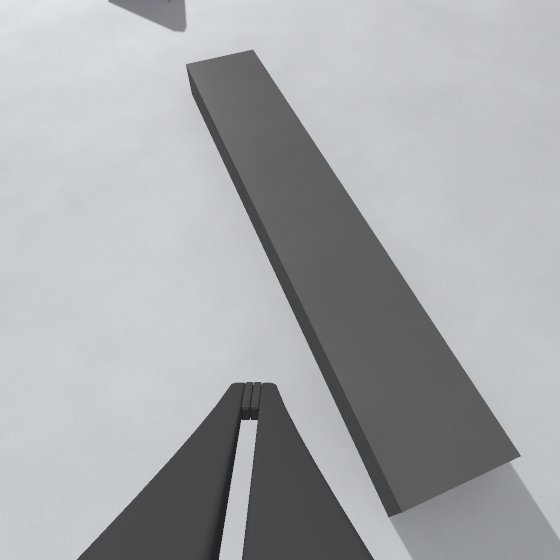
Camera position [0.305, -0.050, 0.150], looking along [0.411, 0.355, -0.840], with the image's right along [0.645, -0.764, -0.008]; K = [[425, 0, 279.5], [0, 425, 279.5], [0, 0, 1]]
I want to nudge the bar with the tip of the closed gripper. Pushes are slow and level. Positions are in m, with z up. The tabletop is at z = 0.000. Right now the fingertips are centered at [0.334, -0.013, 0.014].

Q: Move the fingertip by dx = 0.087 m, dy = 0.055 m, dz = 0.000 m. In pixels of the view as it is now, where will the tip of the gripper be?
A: [291, 169]

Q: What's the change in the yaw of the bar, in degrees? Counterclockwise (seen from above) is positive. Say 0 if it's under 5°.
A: 0
